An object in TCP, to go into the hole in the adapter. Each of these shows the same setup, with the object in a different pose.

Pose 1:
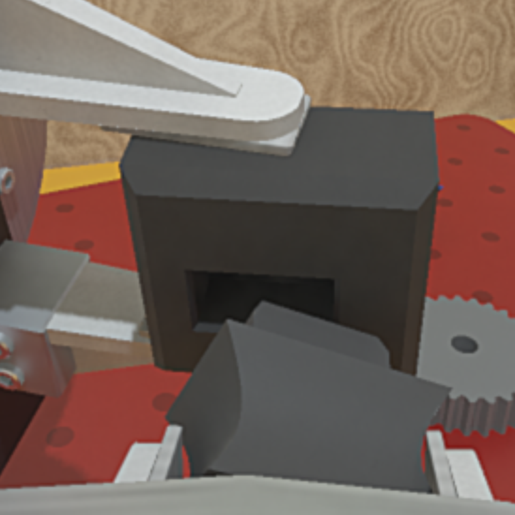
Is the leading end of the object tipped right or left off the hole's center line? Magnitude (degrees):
left, 4°
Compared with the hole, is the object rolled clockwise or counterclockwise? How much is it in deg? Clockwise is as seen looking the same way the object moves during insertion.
clockwise, 25°
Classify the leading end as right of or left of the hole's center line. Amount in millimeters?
right, 6.1 mm
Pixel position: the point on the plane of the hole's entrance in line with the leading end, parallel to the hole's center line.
(308, 318)
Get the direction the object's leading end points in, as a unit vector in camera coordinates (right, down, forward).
[0.03, -0.61, 0.79]
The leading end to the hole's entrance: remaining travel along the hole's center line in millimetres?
3.4 mm

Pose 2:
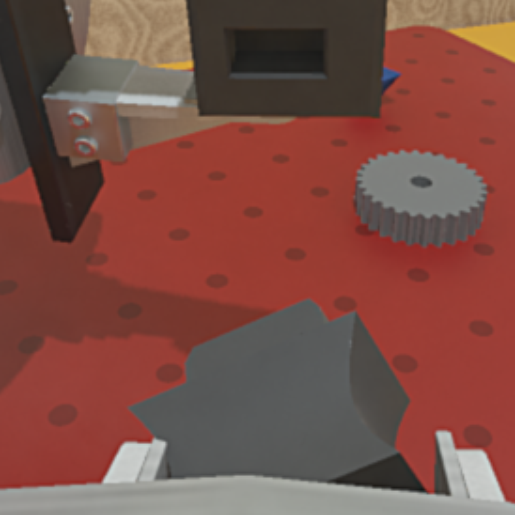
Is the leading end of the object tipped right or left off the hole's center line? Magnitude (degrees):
left, 13°
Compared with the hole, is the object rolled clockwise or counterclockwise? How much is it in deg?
counterclockwise, 22°
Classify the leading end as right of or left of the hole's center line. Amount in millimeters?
right, 2.0 mm
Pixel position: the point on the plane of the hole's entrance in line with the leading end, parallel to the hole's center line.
(286, 53)
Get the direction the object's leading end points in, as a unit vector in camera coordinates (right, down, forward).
[-0.19, -0.59, 0.78]
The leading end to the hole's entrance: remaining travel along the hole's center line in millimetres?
67.1 mm
